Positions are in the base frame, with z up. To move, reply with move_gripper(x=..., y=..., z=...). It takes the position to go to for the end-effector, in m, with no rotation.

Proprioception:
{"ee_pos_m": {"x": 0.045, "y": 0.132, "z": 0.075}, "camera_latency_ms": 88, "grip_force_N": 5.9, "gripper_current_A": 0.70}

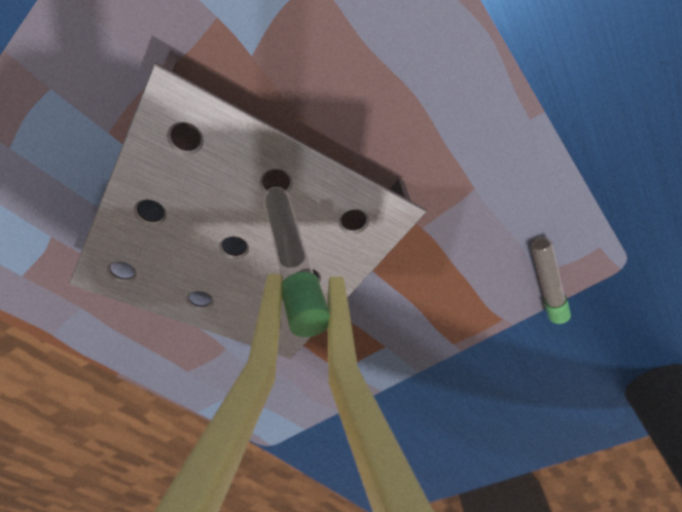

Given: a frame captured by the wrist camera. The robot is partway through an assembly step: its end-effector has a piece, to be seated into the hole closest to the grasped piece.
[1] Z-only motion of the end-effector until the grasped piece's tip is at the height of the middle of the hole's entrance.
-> move_gripper(x=0.045, y=0.132, z=0.065)
